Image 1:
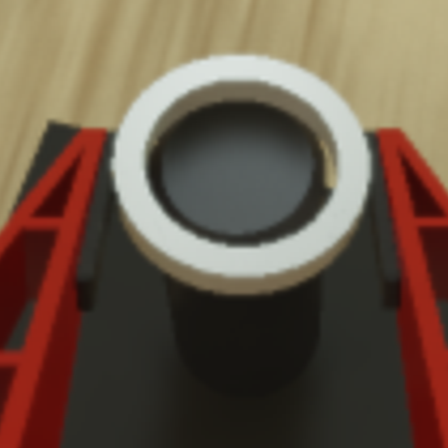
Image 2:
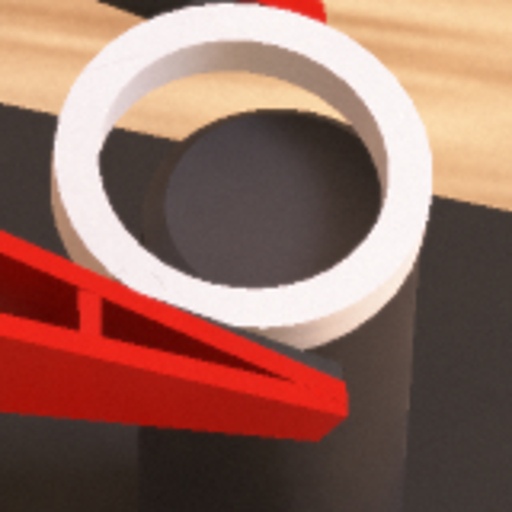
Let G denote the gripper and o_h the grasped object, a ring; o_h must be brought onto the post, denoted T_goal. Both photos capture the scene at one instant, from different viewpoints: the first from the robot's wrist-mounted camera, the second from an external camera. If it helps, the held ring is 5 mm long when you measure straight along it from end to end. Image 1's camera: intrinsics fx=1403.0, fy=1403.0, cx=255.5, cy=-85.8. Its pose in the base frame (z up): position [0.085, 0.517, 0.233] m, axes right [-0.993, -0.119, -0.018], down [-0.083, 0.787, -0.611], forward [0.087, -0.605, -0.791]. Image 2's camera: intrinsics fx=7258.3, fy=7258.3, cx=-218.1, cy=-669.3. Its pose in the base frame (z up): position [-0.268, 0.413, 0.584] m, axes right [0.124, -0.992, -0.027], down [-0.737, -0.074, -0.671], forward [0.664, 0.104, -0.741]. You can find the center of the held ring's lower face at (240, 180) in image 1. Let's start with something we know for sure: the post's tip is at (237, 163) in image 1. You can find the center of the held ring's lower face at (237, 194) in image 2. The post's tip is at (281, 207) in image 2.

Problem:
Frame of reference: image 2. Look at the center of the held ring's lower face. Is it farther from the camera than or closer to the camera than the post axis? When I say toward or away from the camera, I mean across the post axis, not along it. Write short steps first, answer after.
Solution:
Image 2: lower end at (237, 194), post at (281, 207)
Image 1: lower end at (240, 180), post at (237, 163)
Let g be the gap along the axis, d the offset away from image 2's camera, and s the offset to the right in image 2
s ≈ -3.8 mm
In image 2 it looks 1.0 mm out along the axis: 0.58 g + 0.82 d = 1.0
In image 1 it looks 0.3 mm across the axis (right is positive): -0.99 d + 0.13 s = 0.3
Solving: g = 2.9 mm, d = -0.8 mm
=> Closer
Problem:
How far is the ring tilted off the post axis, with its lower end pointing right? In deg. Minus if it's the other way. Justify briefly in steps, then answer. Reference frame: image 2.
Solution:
Lower end at (237, 194)
10 mm back along its center line: (249, 132)
If it were straight, that would be at (240, 126)
The difference has a component of 9.3 px right
At about 11.69 px/mm, that's 9.3 / 11.69 = 0.8 mm
Its upper end leans asin(0.8 / 10) = 5° that way, so its lower end points left
=> -5
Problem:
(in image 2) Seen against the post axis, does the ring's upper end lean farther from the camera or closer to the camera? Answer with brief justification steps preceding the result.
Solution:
Lower end at (237, 194)
10 mm back along its center line: (249, 132)
If it were straight, that would be at (240, 126)
The difference has a component of 5.4 px closer to the camera
At about 9.5 px/mm, that's 5.4 / 9.5 = 0.6 mm
Its upper end leans asin(0.6 / 10) = 3° that way, so its lower end points farther from the camera
=> Closer
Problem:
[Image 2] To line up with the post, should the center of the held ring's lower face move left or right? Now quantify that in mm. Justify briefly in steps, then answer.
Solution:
Lower end at (237, 194), post at (281, 207)
Gap along the axis ≈ 2.8 mm
Pushed straight on, it lands at (237, 213)
Its miss has a component of 43.9 px left
Scale that way ≈ 11.51 px/mm
Offset = 43.9 / 11.51 = 3.8 mm
=> Right, 3.8 mm
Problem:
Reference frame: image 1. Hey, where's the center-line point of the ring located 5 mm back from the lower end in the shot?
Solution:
(241, 159)
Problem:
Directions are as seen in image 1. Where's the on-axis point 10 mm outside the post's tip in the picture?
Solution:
(234, 126)
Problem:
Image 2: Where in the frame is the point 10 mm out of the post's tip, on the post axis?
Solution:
(284, 140)
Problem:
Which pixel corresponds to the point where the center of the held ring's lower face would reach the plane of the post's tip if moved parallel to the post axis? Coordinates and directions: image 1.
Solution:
(240, 189)
